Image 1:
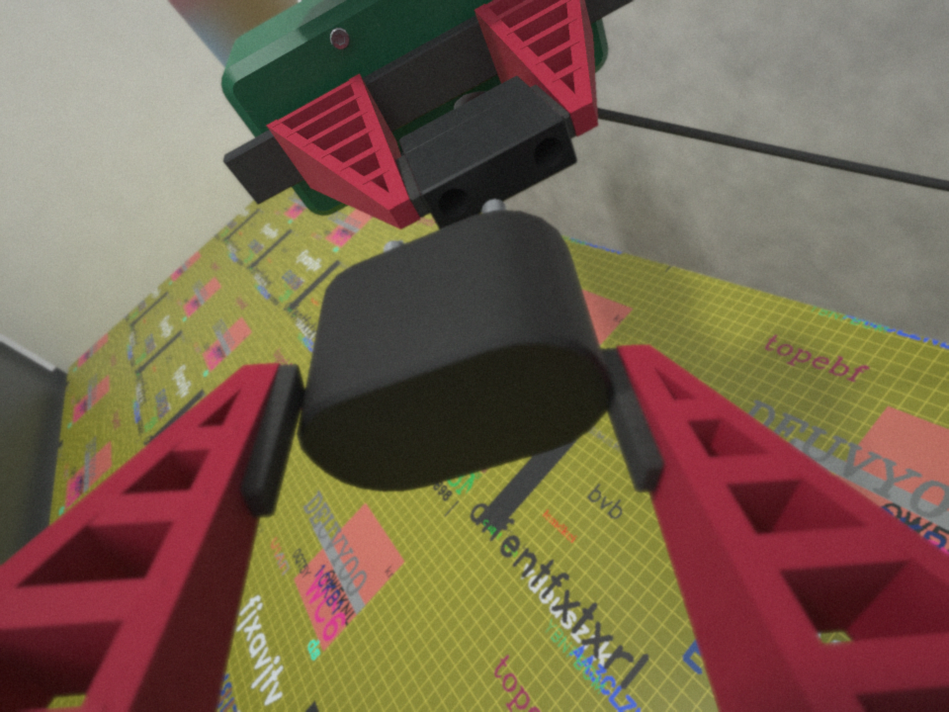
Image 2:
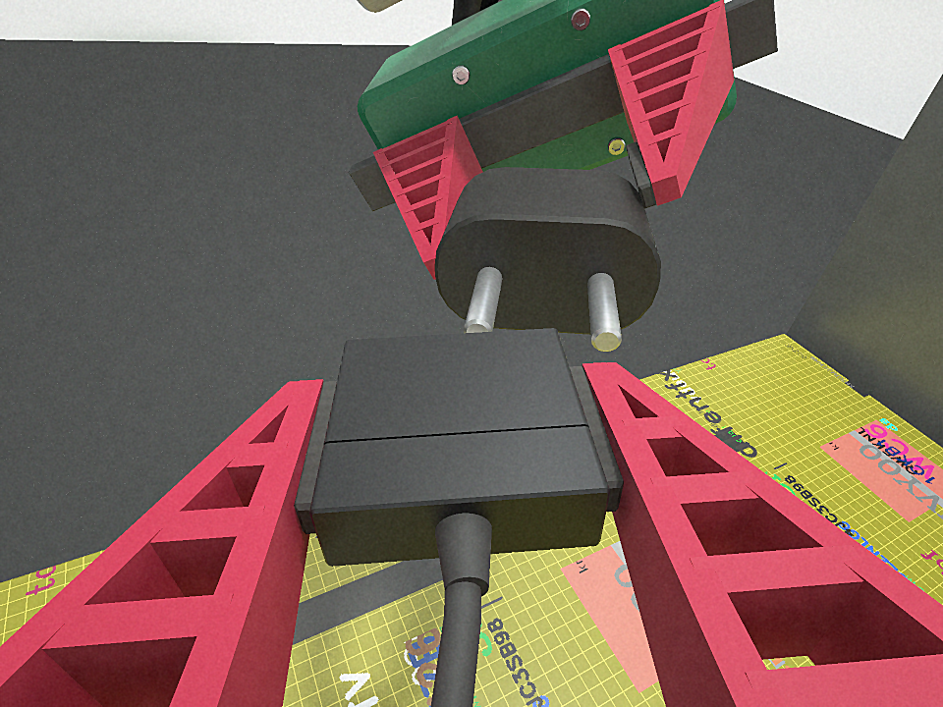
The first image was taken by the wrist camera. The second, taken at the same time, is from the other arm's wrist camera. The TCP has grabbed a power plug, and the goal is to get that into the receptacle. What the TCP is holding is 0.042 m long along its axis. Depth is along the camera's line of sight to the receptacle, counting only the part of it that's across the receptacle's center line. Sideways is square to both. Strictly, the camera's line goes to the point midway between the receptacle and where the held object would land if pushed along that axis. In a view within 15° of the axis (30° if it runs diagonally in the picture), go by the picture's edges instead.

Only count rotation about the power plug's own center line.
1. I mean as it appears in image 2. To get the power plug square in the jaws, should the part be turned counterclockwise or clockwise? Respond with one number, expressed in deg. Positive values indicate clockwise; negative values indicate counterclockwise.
-23
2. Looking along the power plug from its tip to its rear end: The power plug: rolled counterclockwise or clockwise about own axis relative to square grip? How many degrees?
clockwise, 23°
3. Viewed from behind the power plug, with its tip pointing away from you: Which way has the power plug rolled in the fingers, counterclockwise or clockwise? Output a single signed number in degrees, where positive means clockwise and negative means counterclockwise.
-23
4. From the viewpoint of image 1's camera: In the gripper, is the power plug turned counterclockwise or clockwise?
counterclockwise
